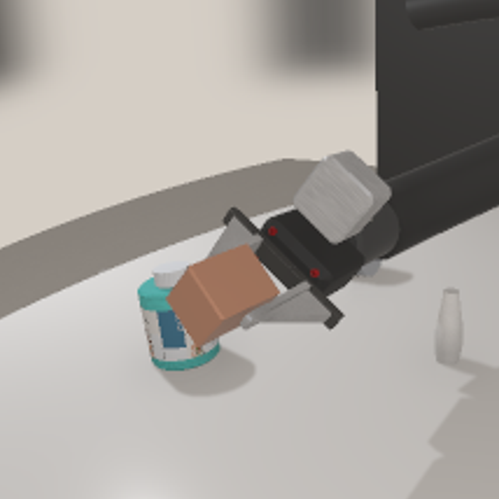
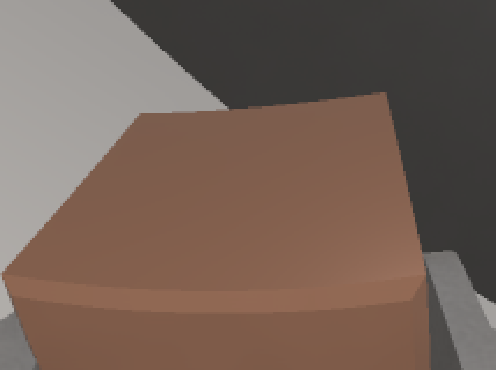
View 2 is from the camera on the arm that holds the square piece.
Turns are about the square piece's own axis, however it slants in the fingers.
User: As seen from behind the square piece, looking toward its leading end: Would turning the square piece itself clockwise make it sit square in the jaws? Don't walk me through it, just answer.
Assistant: Yes
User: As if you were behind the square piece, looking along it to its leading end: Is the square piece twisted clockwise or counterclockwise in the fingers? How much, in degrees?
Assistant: Counterclockwise, 10 degrees
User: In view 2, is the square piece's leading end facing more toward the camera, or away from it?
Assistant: Away
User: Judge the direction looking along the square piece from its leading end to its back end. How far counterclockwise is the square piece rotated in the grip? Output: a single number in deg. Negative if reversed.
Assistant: -10
